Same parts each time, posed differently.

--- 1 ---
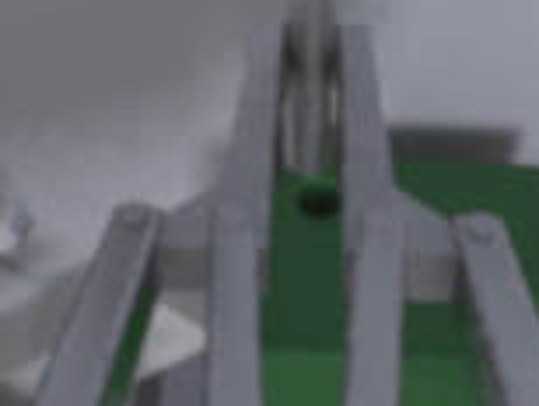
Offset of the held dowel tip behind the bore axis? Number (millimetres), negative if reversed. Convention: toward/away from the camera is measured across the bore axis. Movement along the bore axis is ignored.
-12

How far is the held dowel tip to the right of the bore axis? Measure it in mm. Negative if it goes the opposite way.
-3

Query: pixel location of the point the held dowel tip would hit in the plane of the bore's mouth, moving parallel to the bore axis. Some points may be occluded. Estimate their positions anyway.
(305, 235)

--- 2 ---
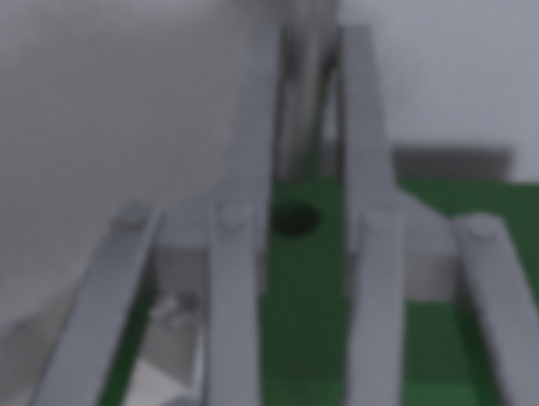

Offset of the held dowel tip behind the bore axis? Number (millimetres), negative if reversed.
-1

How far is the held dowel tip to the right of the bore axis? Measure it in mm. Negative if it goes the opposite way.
1

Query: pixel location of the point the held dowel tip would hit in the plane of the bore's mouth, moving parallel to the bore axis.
(296, 218)

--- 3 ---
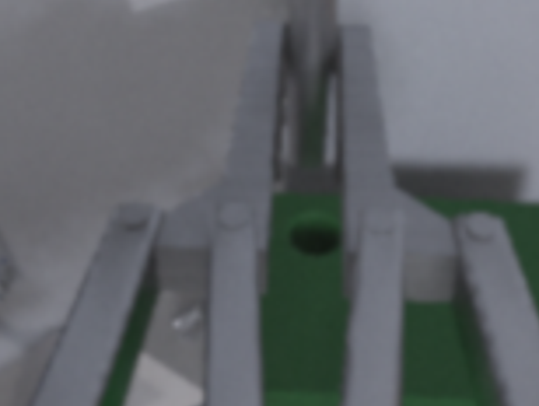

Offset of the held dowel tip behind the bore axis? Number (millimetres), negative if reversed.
0

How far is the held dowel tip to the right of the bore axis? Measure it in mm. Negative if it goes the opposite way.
-3

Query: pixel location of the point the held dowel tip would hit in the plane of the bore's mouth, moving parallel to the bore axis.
(303, 233)

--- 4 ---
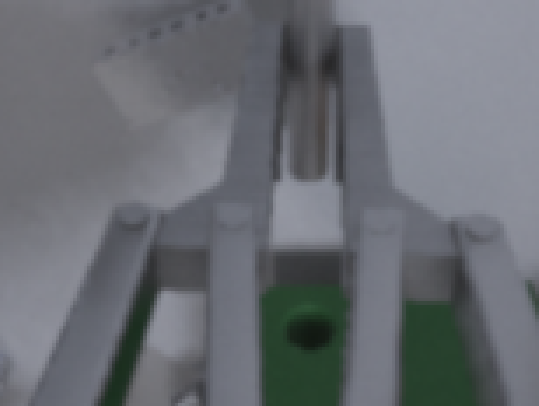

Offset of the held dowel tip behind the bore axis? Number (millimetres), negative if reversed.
-1

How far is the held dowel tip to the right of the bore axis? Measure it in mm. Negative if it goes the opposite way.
-2

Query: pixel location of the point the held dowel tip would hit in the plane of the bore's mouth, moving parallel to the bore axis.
(303, 331)

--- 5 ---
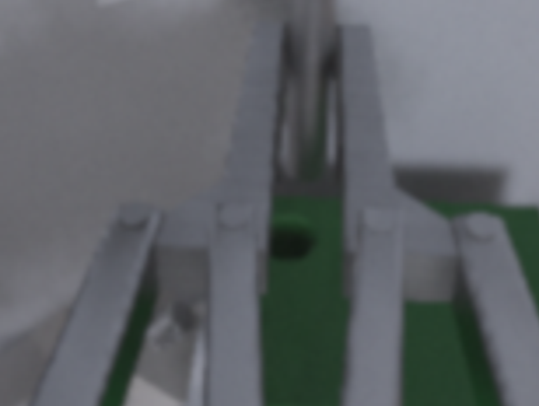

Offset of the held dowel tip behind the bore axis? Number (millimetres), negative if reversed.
1

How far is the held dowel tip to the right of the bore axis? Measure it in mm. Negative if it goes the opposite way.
4

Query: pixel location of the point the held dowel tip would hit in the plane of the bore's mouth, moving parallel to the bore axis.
(303, 233)

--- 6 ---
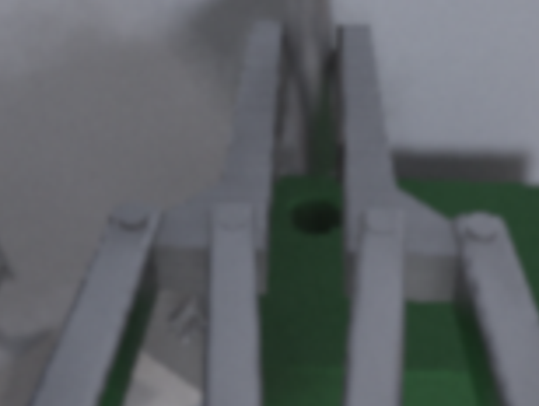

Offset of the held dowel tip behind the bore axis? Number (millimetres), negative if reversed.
-2

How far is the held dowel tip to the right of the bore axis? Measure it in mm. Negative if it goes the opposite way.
0

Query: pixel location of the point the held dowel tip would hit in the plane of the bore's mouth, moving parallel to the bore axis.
(315, 218)

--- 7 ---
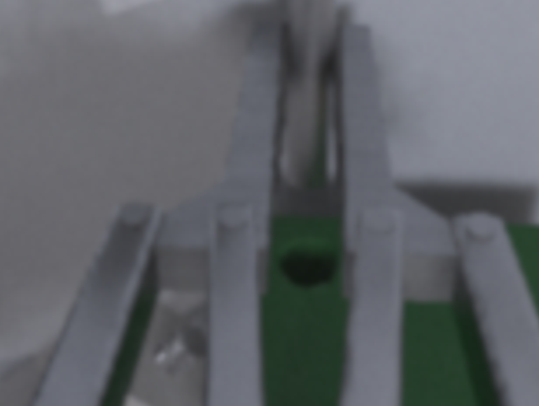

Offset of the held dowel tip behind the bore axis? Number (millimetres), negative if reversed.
10

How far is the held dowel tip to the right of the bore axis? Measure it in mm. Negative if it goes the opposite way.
-1

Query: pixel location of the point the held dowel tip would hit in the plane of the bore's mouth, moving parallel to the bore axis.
(306, 227)

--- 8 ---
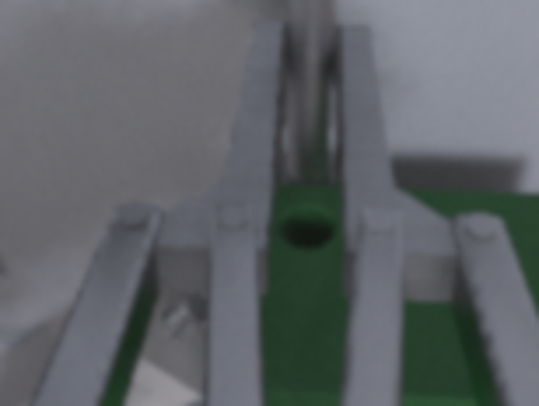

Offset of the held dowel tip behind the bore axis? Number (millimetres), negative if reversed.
0

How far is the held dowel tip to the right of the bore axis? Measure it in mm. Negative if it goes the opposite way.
0

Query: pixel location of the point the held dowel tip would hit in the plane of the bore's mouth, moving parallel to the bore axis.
(306, 226)
